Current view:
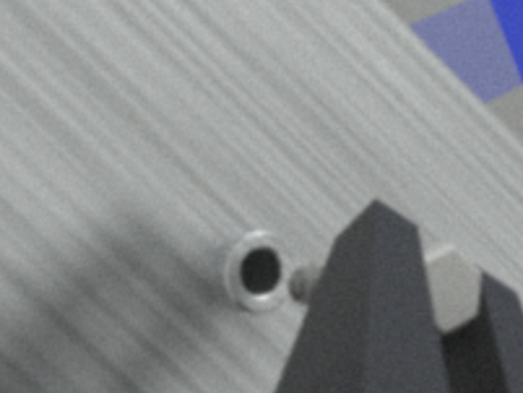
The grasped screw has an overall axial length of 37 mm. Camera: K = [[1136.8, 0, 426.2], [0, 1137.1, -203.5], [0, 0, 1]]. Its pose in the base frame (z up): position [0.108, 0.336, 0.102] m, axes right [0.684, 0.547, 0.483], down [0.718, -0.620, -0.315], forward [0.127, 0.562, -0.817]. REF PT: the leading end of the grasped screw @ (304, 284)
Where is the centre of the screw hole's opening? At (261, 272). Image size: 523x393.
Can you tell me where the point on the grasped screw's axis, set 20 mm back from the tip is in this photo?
(373, 287)
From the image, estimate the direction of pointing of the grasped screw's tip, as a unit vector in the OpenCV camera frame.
[-0.48, 0.33, 0.81]
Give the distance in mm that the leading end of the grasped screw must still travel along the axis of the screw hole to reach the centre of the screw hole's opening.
8.8 mm
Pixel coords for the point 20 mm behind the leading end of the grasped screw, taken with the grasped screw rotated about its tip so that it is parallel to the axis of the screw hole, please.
(373, 290)
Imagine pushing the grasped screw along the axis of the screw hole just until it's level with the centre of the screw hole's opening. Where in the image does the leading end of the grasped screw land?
(278, 282)
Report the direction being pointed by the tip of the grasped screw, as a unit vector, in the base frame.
[0.01, -0.01, -1.00]
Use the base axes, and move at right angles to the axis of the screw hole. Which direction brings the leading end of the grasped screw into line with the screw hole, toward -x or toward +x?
-x
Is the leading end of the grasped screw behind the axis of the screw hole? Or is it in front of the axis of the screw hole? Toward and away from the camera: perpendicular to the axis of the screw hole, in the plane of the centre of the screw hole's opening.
Behind
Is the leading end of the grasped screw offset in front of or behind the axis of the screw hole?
Behind
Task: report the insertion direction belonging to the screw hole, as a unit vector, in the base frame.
[0.00, 0.00, -1.00]
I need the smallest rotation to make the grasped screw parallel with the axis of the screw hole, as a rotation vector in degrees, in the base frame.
[1, 1, 0]
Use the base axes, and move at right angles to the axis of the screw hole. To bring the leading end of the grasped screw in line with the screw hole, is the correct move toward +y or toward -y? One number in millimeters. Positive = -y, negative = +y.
+0.5
